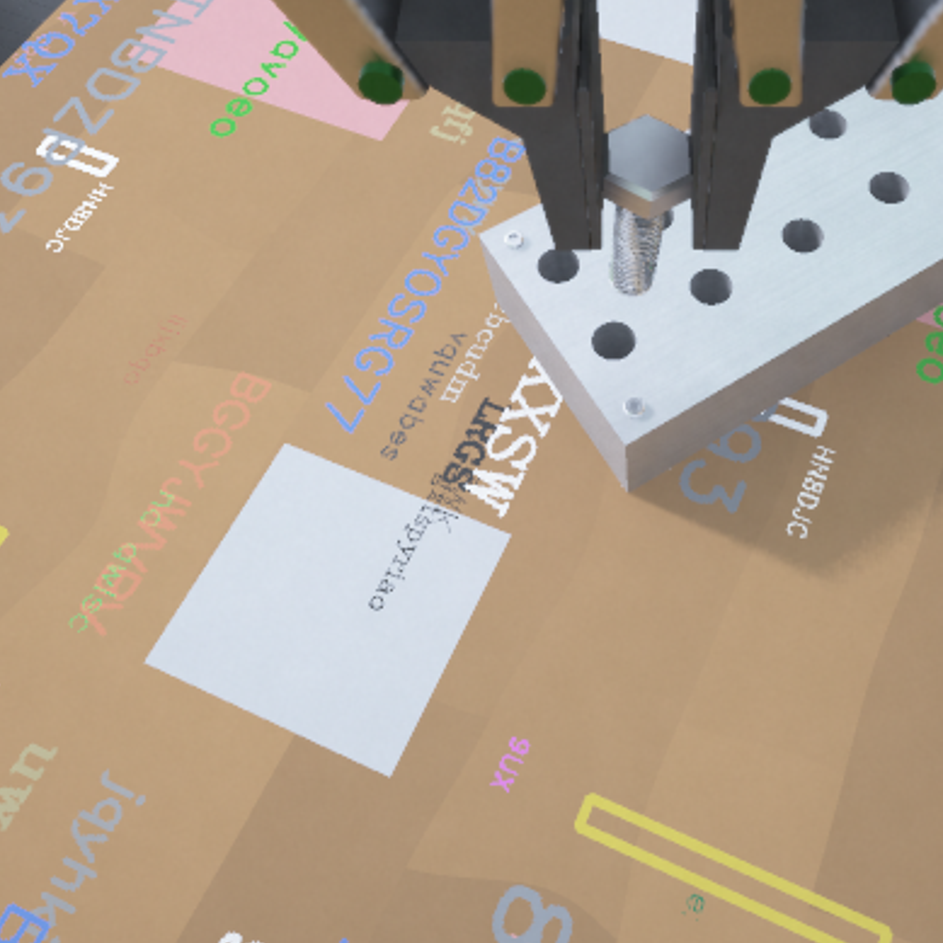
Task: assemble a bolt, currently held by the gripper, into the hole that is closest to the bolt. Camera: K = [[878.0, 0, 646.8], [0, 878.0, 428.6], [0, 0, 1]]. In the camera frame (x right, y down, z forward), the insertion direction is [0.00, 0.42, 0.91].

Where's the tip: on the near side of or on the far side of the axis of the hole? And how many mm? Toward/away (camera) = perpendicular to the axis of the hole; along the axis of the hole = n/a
1.0 mm to the near side

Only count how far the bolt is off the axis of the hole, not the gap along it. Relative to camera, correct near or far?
Far

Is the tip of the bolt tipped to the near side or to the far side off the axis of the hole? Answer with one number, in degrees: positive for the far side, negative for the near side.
6

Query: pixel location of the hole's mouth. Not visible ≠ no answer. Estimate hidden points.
[613, 340]

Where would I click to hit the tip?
[631, 277]

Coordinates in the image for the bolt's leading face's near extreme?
[632, 297]

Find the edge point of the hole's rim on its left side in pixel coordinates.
[591, 341]

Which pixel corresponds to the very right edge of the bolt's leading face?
[653, 277]

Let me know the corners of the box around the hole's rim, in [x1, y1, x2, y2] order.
[591, 321, 636, 360]

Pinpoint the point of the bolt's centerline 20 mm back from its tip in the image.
[640, 212]

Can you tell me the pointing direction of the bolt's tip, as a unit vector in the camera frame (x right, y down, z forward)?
[-0.09, 0.33, 0.94]

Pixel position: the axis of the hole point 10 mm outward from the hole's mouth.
[611, 313]

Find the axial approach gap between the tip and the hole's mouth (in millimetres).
22.6

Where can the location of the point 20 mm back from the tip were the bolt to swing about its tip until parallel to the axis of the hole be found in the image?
[629, 201]

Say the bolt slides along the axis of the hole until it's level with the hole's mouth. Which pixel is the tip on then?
[633, 344]
